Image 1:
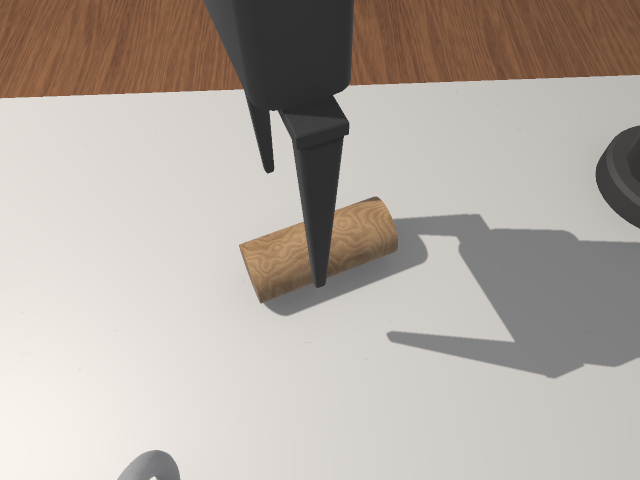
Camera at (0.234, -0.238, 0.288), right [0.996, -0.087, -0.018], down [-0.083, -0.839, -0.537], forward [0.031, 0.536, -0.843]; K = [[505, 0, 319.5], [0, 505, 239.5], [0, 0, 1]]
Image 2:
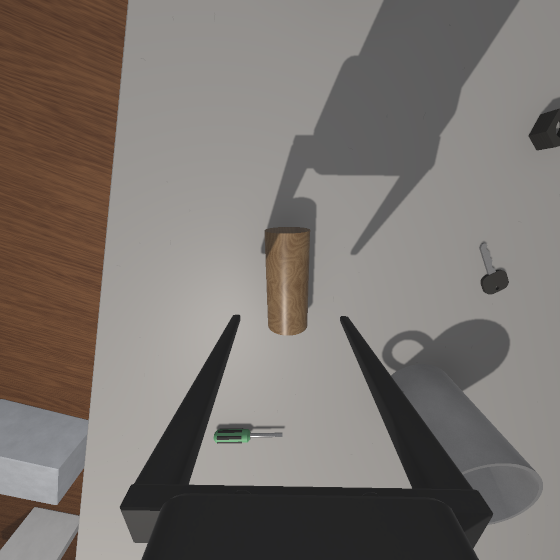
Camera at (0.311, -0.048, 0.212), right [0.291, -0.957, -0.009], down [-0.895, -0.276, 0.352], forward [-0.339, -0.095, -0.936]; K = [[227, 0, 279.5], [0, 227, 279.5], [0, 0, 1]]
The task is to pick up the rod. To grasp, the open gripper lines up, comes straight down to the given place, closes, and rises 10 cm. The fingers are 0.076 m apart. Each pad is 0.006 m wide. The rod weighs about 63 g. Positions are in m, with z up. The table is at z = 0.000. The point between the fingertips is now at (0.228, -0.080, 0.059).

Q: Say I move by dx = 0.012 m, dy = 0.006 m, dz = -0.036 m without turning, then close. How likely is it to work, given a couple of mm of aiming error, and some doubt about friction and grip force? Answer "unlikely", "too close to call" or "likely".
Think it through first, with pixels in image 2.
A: Open fingertips: (243, 283) and (329, 284)
Their height above the table: 0.023 m
Way in: clear.
The fingers overlap it by 0.015 m from their tips.
Width at the pads: 0.036 m
Once gripped, the pads press on it about 15° from head-on.
Weight: about 63 g
Center of mass: (287, 280), 0.002 m horizontally from the middle of where it's gripped
The pads can hold that.
Answer: likely

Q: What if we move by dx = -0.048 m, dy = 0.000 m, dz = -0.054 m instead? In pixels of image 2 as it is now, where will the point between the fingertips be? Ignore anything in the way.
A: (274, 329)

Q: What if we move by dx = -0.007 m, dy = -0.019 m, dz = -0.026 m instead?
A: (307, 314)
